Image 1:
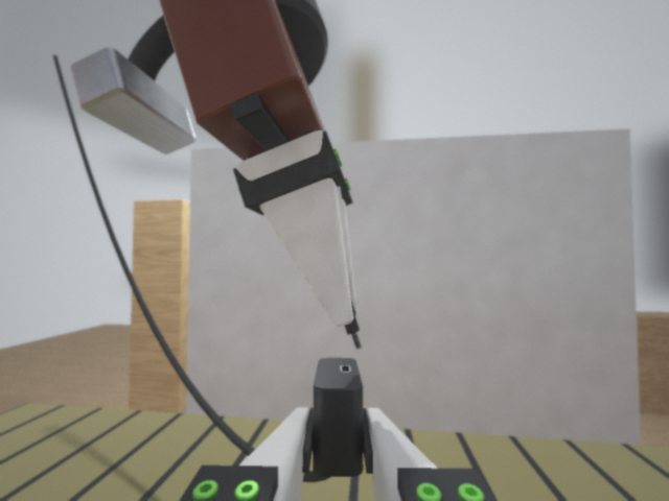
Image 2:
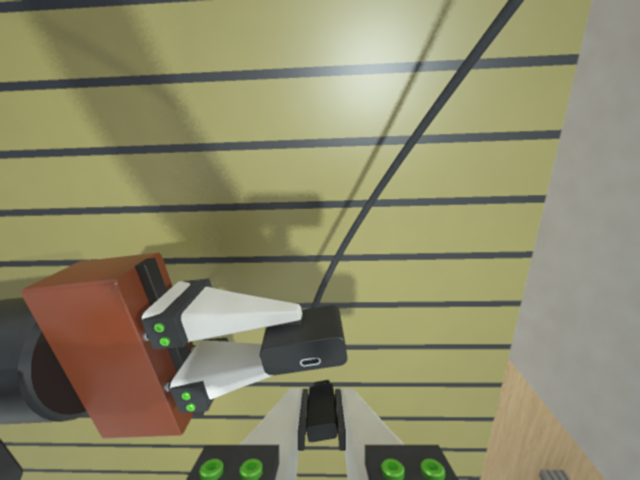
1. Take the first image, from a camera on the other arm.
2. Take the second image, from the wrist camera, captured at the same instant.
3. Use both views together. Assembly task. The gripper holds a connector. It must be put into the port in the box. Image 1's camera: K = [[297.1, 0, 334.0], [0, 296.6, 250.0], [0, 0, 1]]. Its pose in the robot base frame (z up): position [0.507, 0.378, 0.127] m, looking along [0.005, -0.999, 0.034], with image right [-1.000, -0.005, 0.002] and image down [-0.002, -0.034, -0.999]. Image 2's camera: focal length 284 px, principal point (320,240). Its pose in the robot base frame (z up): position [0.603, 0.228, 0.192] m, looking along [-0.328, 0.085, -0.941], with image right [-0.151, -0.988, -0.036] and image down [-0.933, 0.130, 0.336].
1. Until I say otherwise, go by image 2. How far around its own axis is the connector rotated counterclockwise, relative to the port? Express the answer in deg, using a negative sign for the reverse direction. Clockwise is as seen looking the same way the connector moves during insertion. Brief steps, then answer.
Across its tip, its midline runs from (313,384) to (330,381)
Matched to the port, that would run from (312,384) to (330,381)
So it's rolled about 1° counterclockwise
Answer: 1
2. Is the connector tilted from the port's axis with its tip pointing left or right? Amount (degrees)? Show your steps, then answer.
Tip at (321,382)
30 mm back along its center line: (321,424)
If it were straight, that would be at (324,448)
The difference has a component of 2.4 px left
At about 2.73 px/mm, that's 2.4 / 2.73 = 0.9 mm
Its rear end leans asin(0.9 / 30) = 2° that way, so its tip points right
Answer: 2 degrees right
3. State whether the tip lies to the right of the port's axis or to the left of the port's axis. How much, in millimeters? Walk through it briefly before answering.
Tip at (321,382), port at (310,361)
Gap along the axis ≈ 8.0 mm
Pushed straight in, it lands at (321,369)
Its miss has a component of 10.4 px right
Scale that way ≈ 2.03 px/mm
Offset = 10.4 / 2.03 = 5.1 mm
Answer: 5.1 mm right
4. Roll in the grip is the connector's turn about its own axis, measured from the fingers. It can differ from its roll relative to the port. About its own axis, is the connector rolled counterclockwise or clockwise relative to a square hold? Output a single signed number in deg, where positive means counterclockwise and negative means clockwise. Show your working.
Across its tip, its midline runs from (313,384) to (330,381)
Square in the fingers, that would run from (312,382) to (330,382)
So it's rolled about 10° counterclockwise
Answer: 10
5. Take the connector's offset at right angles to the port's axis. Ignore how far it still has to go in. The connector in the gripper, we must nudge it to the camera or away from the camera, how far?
To the camera, 5.1 mm.
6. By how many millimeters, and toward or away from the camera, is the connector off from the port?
5.1 mm away from the camera.
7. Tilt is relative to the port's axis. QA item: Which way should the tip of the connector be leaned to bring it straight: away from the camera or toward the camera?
The tip should be leaned 19° toward the camera.
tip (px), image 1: (358,346)
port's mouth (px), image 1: (345,368)
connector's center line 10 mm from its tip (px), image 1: (350,324)
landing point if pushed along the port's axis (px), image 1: (358,365)
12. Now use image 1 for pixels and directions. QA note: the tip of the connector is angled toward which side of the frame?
Right
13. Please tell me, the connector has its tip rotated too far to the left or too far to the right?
Too far to the right.
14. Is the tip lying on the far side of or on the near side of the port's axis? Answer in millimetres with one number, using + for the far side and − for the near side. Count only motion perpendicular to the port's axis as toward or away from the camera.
4.7
